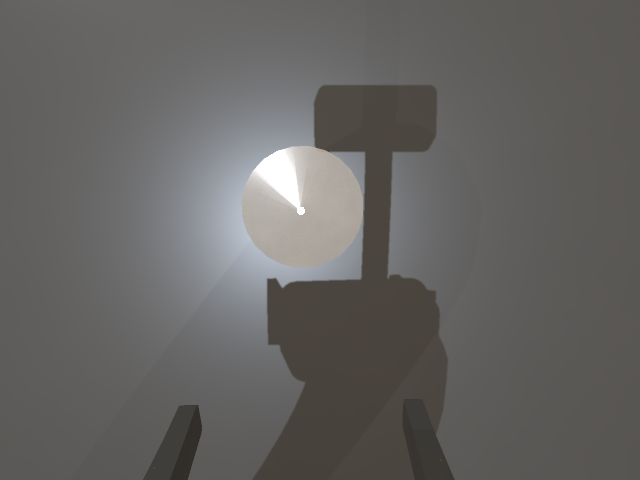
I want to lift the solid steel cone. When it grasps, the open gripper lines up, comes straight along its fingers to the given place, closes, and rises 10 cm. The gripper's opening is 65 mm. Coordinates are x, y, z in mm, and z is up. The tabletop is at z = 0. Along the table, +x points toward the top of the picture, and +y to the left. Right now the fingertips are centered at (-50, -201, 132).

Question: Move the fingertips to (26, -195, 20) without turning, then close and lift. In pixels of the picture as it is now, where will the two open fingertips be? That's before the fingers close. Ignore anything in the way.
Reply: (240, 177) and (358, 174)

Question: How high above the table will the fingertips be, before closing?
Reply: 20 mm

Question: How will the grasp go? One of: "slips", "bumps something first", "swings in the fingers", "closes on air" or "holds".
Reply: closes on air

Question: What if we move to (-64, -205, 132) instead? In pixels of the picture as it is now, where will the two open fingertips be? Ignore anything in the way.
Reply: (213, 455) and (413, 450)

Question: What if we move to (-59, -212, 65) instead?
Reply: (263, 358) and (399, 354)

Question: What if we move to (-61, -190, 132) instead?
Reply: (168, 447) and (369, 442)
